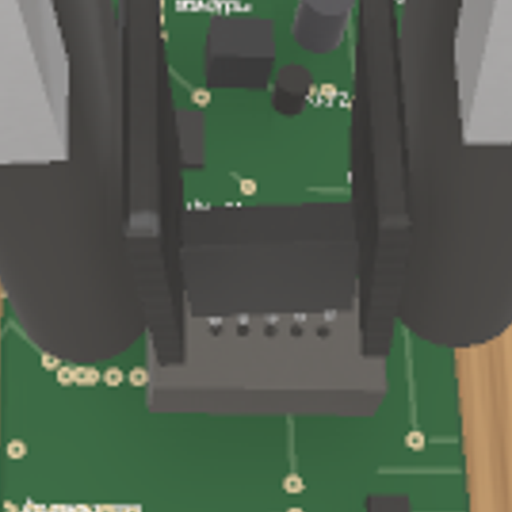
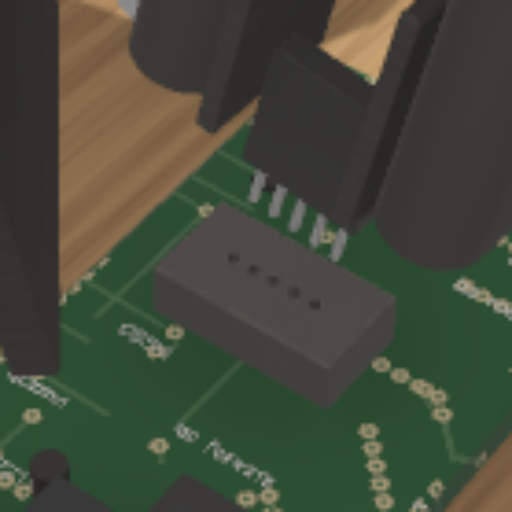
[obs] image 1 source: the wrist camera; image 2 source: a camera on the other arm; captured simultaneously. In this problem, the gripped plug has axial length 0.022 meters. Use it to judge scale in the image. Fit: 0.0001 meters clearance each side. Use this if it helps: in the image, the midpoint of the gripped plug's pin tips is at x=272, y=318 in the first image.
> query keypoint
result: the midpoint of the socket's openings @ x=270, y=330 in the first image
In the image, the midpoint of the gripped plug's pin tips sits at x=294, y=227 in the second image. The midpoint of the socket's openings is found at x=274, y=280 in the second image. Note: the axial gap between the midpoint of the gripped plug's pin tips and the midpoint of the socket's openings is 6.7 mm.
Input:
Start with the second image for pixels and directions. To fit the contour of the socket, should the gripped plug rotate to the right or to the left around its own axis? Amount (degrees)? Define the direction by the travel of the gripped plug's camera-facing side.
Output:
0°
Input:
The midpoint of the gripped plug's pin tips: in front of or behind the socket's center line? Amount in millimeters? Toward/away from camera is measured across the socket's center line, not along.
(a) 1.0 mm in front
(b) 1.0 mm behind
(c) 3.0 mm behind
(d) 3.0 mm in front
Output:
b
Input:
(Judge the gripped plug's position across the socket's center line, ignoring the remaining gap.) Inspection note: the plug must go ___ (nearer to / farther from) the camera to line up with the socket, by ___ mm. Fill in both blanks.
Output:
Nearer to, 1.0 mm
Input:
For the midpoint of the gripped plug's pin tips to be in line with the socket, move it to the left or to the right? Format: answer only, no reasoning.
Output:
left
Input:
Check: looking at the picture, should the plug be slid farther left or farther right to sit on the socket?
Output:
Farther left
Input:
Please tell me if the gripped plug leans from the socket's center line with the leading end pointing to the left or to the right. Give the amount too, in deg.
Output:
11° left
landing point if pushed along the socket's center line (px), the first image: x=260, y=348
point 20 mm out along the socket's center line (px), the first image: x=307, y=228
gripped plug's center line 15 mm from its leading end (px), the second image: x=327, y=125
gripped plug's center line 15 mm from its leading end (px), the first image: x=269, y=256
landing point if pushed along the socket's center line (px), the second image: x=293, y=273
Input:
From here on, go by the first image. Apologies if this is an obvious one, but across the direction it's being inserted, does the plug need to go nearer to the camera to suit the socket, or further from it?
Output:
further
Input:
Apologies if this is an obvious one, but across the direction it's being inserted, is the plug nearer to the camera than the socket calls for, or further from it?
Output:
nearer
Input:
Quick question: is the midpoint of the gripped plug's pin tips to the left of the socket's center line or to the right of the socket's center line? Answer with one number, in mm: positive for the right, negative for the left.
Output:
-0.2
